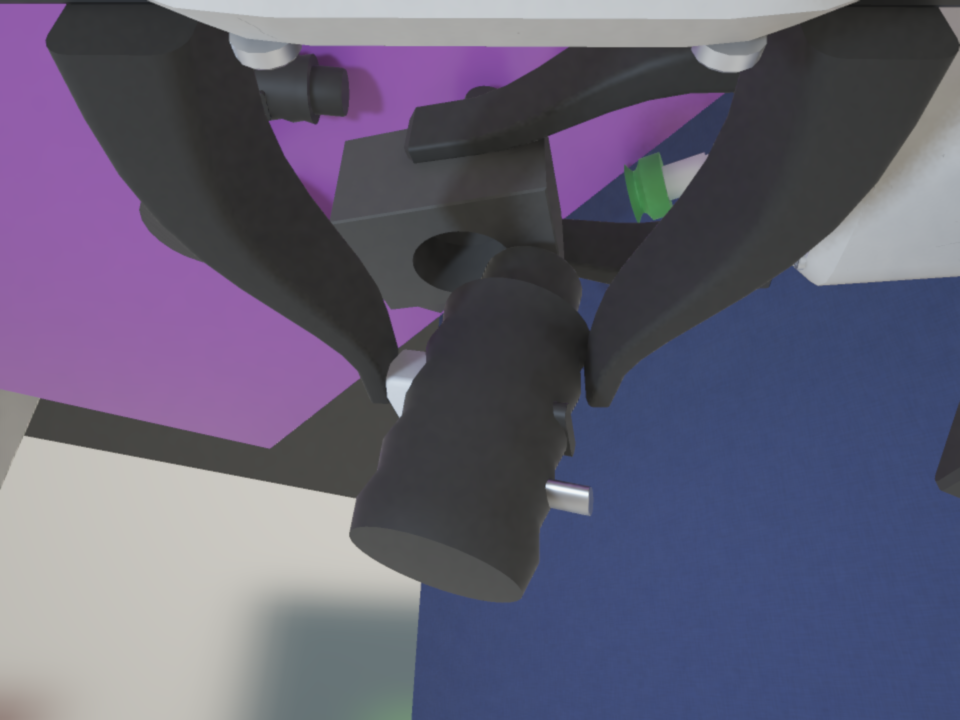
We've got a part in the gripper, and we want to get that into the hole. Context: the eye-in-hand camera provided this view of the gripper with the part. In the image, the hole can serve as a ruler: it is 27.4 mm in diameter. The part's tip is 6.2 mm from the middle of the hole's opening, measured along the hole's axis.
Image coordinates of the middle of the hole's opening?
(462, 264)

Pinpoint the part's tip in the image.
(533, 282)

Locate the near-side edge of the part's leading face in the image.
(538, 247)

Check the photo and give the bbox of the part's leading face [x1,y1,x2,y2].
[488, 245, 580, 314]

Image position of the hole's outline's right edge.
(513, 265)

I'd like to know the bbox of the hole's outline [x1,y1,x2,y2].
[412, 231, 512, 293]

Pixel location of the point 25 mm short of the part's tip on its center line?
(508, 355)

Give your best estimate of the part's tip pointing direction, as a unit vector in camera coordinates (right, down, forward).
[0.30, -0.78, 0.55]

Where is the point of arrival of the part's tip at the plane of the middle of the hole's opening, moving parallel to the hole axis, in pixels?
(533, 263)

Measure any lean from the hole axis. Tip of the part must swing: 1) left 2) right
1

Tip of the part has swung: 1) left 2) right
2

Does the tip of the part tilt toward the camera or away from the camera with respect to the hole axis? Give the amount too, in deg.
7° away

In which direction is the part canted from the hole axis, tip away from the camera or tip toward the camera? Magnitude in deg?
7° away

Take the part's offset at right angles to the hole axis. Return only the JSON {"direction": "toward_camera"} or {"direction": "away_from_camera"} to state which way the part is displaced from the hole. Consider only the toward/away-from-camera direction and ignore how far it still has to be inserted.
{"direction": "toward_camera"}
